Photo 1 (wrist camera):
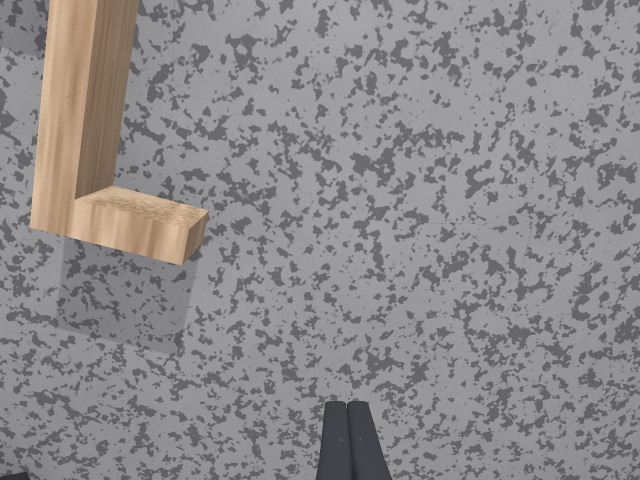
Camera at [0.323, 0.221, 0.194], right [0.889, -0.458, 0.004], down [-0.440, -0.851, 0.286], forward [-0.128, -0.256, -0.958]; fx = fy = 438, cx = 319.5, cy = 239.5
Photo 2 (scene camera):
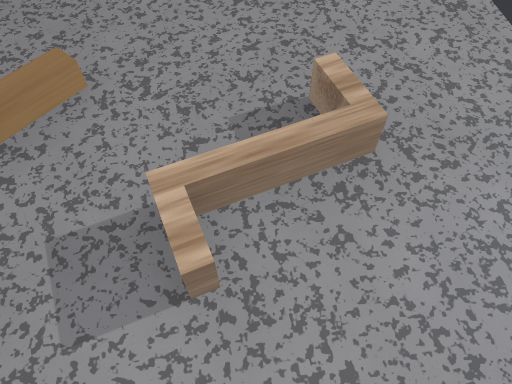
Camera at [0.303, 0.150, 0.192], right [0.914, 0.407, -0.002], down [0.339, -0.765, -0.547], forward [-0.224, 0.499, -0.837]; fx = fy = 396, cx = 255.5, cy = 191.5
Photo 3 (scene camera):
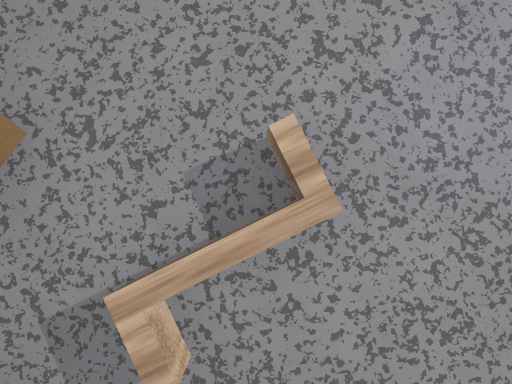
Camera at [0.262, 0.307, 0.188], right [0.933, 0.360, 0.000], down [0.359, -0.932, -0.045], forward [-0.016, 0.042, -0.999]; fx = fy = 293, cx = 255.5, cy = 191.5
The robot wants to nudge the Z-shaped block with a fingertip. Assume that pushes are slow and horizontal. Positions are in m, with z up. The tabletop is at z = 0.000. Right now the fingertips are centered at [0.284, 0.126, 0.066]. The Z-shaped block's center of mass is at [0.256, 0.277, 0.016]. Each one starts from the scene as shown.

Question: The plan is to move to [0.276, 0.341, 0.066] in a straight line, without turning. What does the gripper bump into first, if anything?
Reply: Nothing

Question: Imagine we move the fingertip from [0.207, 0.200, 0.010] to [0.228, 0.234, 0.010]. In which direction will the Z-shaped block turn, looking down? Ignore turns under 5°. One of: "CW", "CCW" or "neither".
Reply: neither

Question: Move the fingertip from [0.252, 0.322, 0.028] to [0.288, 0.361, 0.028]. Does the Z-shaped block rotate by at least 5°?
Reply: Yes

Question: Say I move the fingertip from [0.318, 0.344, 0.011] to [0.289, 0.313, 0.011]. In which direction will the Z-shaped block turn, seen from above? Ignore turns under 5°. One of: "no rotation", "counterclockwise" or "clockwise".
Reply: no rotation

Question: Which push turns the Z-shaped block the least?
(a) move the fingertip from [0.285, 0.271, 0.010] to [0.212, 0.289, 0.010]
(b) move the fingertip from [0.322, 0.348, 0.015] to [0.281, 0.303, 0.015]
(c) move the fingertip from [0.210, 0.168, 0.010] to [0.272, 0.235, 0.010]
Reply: (b)

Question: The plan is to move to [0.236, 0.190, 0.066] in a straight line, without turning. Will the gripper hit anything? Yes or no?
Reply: No

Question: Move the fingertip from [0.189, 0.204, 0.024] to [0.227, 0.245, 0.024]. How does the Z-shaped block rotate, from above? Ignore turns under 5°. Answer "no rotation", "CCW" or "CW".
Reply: no rotation

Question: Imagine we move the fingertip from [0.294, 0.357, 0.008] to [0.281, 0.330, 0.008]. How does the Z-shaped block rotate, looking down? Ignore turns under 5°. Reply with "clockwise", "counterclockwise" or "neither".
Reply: neither
